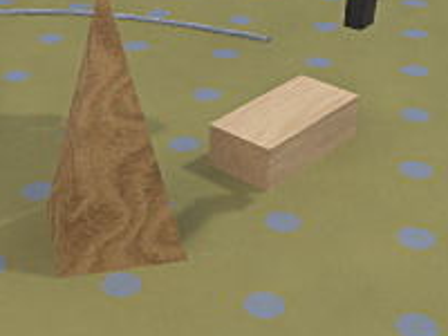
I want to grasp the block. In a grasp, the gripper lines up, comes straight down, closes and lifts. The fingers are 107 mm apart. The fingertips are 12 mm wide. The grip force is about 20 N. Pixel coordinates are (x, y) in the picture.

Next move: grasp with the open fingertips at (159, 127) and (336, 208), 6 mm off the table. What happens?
It's held firmly, and lifts cleanly.
